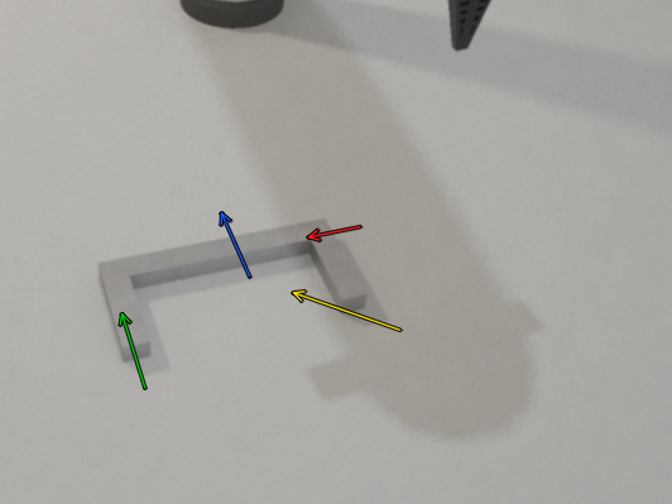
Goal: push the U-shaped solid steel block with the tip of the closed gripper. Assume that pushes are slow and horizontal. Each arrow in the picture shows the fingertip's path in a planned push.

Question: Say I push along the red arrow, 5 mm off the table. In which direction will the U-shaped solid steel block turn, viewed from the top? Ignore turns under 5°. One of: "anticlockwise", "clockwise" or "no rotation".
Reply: no rotation
